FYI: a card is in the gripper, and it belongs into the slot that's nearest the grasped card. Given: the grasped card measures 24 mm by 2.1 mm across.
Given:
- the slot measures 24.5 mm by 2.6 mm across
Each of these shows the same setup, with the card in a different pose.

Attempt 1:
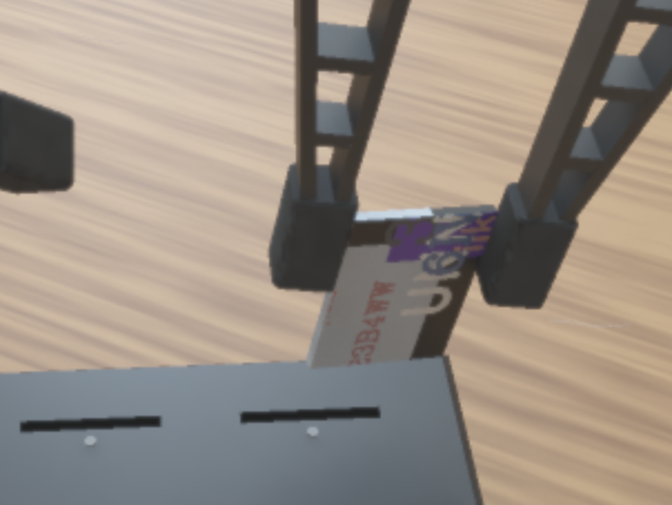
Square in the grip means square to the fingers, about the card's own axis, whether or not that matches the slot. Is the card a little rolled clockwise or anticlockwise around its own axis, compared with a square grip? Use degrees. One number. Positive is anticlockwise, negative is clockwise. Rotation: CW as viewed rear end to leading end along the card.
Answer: +12
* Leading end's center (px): [374, 359]
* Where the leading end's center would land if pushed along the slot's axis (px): [367, 418]

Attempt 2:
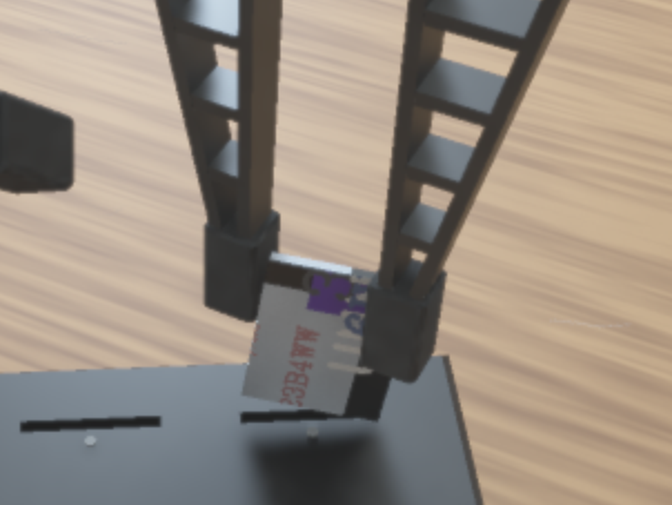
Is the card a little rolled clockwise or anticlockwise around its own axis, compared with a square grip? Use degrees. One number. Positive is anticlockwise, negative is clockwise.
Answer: +20
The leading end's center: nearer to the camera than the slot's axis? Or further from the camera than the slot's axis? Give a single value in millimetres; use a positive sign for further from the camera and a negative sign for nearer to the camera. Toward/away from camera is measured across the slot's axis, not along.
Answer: 0
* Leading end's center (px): [309, 405]
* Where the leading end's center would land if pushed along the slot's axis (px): [309, 415]

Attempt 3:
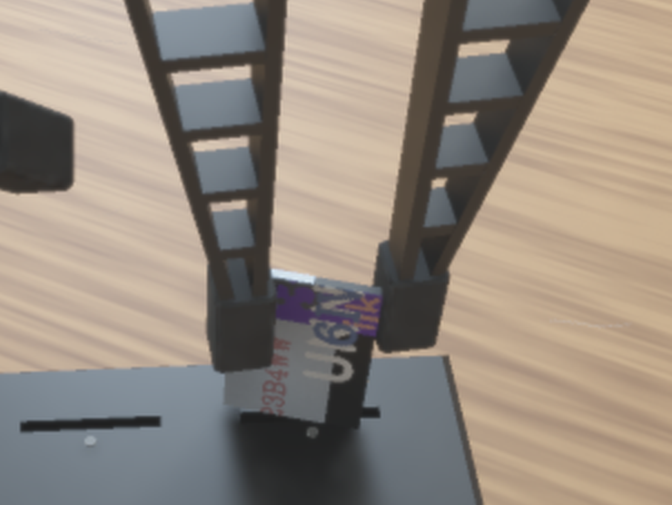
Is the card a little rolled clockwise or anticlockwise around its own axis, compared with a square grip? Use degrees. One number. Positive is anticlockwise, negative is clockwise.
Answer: -21
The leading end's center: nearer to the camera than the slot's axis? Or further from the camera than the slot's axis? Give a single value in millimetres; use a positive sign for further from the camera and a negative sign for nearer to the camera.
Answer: 0
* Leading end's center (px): [291, 413]
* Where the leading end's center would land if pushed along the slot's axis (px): [291, 415]

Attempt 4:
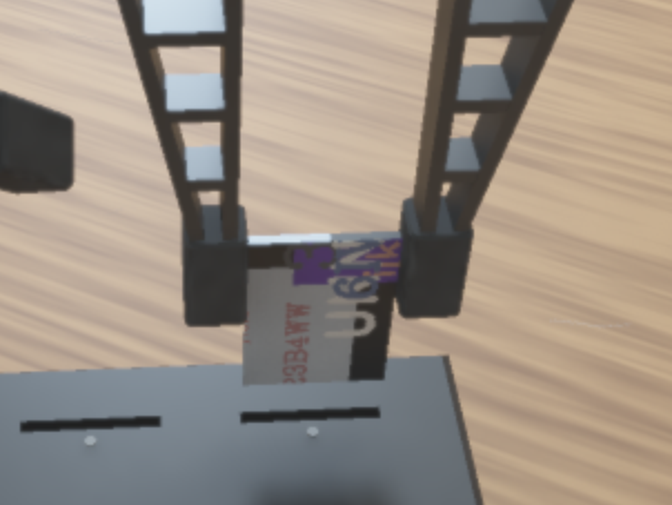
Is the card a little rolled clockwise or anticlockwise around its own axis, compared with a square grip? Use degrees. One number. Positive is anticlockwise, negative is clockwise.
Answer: 0
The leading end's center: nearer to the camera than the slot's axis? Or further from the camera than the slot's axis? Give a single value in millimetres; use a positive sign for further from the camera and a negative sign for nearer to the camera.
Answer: 0
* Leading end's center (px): [313, 379]
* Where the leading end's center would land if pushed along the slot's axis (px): [310, 414]
